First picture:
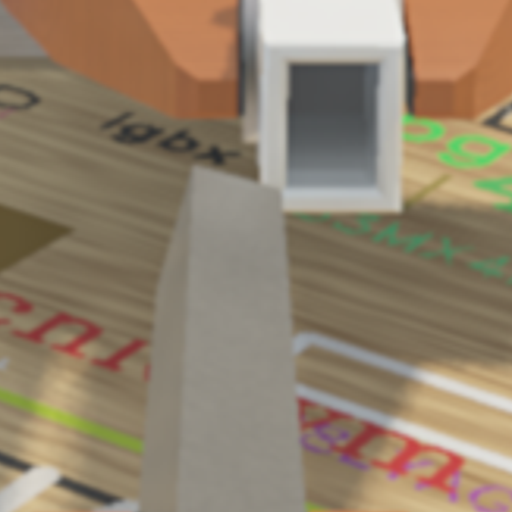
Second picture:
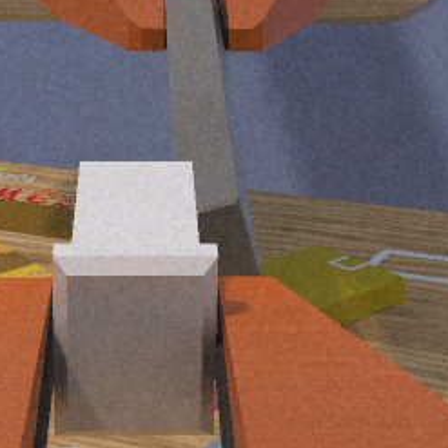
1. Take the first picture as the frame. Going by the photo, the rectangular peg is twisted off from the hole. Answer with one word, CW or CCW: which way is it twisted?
CW
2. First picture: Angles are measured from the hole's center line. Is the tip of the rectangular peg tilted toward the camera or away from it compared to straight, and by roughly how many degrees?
Away from the camera, 3°
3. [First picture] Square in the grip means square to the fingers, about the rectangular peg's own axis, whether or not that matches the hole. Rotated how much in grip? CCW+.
-16°
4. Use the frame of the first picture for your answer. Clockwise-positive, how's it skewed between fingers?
+16°
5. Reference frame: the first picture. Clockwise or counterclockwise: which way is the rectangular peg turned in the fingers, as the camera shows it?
clockwise
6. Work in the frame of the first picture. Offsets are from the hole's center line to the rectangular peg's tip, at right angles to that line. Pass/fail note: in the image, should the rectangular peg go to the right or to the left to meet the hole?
To the right
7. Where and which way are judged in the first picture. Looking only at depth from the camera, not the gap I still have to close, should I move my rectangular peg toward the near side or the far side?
Toward the near side.
